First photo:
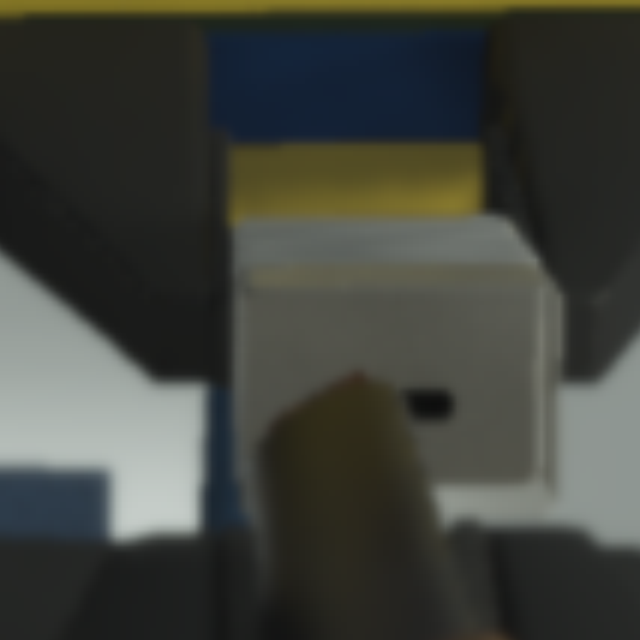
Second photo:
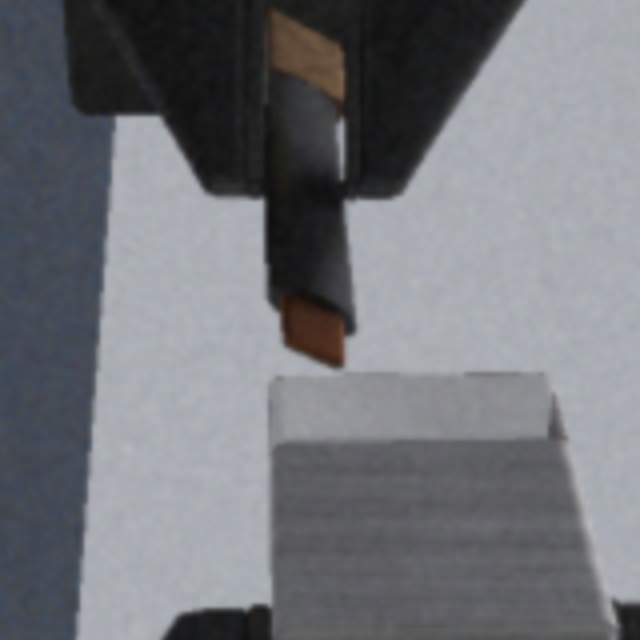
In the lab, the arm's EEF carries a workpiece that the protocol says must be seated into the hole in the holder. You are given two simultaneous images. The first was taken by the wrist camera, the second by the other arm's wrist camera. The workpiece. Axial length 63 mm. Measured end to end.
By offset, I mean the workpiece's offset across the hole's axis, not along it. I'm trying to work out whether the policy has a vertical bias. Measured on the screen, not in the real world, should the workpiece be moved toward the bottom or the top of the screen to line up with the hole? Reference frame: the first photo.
Bottom
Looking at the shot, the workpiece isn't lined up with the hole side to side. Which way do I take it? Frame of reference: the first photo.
Right
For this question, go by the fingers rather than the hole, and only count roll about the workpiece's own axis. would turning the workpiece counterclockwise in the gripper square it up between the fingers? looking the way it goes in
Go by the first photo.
no
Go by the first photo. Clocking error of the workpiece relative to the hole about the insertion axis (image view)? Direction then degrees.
CCW 31 deg
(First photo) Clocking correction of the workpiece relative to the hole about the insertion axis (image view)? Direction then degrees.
CW 31 deg
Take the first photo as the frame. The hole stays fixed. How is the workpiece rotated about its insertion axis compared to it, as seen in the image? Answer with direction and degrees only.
counterclockwise 31 degrees
